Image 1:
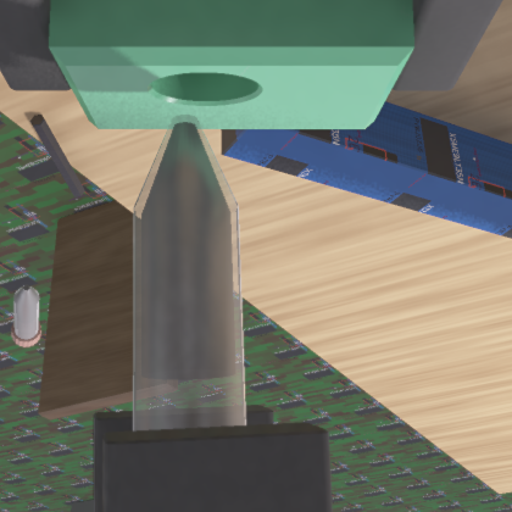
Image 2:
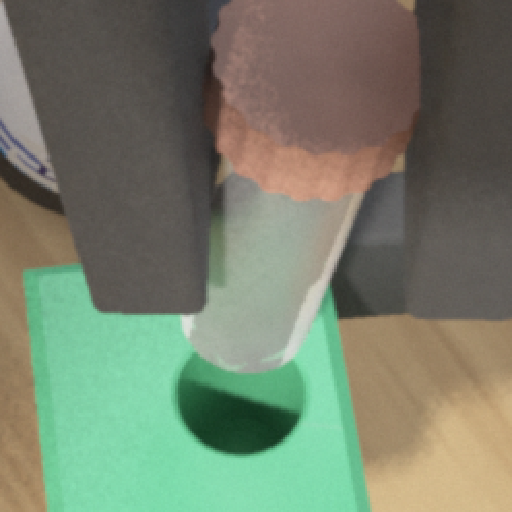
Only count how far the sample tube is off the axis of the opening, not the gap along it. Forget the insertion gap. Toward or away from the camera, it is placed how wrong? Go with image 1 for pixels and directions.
Too far away from the camera
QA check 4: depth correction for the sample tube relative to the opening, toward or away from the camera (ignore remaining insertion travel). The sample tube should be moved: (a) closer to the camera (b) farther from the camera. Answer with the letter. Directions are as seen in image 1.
a
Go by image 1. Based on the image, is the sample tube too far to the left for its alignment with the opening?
Yes
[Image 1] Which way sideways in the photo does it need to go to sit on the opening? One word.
right
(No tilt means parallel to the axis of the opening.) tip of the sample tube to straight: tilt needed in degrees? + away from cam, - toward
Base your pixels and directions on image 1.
-5°
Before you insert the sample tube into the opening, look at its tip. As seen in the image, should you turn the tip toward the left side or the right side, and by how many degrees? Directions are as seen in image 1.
The right side, 2 degrees
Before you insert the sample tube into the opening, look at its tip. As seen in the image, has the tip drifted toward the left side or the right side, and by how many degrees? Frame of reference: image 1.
The left side, 2 degrees
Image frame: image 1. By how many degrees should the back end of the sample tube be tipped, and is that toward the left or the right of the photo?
2°, toward the left.
